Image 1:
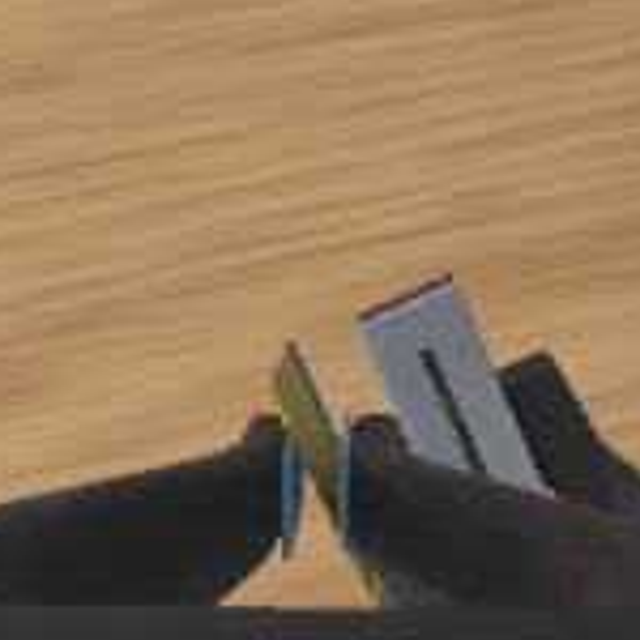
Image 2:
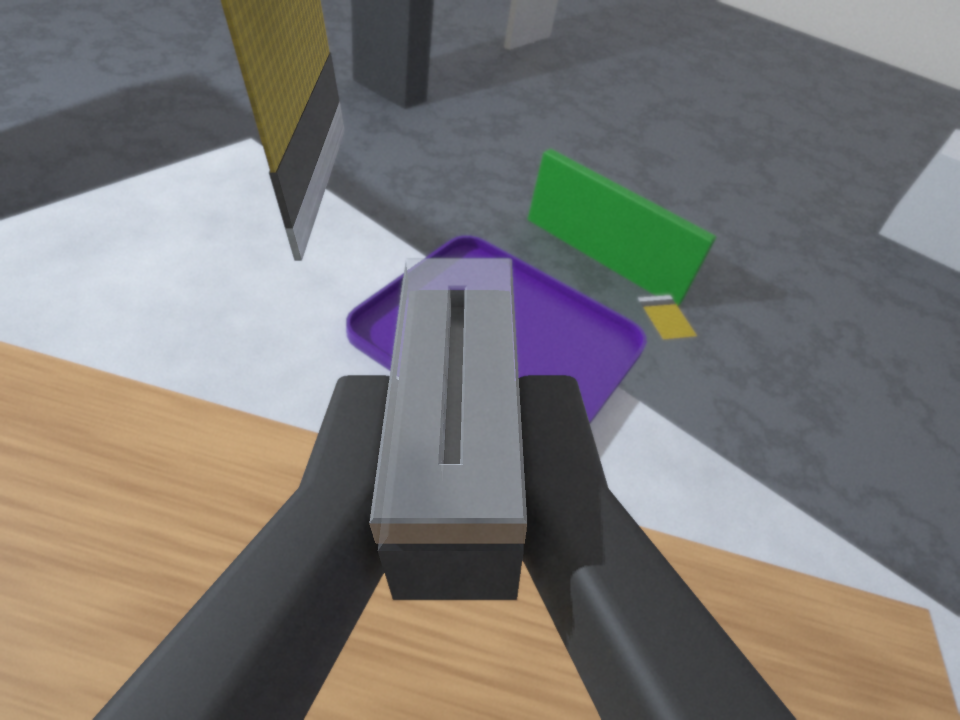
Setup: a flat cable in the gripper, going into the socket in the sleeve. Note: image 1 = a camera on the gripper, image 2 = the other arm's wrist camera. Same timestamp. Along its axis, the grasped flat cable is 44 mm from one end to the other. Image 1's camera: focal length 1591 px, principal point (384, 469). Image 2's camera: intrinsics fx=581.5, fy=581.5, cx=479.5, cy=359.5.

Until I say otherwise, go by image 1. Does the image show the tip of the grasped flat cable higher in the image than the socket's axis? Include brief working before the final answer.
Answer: Tip at (334, 429), socket at (466, 440)
Gap along the axis ≈ 17.7 mm
Pushed straight in, it lands at (337, 408)
Its miss has a component of 32.1 px toward the top of the picture
Scale that way ≈ 6.61 px/mm
Offset = 32.1 / 6.61 = 4.9 mm
Answer: Yes
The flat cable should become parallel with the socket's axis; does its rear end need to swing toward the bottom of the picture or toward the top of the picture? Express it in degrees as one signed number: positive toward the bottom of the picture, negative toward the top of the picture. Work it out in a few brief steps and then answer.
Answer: Tip at (334, 429)
30 mm back along its center line: (327, 474)
If it were straight, that would be at (326, 474)
The difference has a component of 0.3 px toward the top of the picture
At about 8.2 px/mm, that's 0.3 / 8.2 = 0.0 mm
Its rear end leans asin(0.0 / 30) = 0° that way
Answer: 0
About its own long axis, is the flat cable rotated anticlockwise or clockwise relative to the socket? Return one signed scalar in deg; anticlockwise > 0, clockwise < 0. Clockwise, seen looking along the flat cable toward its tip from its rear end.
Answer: 0
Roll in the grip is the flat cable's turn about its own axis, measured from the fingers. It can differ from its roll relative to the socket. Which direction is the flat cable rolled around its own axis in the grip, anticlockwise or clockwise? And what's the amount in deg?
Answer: Anticlockwise, 25 deg
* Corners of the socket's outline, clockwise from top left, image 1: (419, 353), (432, 348), (511, 525), (498, 530)
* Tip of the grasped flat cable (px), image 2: (323, 186)
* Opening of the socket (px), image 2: (454, 363)
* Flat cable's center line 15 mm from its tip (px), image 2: (293, 53)
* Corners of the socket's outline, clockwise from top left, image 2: (450, 287), (464, 287), (460, 462), (440, 462)
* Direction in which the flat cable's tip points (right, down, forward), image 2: [0.00, 0.67, 0.74]
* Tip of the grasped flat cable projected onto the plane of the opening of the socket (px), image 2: (347, 298)
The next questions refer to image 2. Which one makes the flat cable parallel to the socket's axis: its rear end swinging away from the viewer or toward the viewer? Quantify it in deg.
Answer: 0 deg
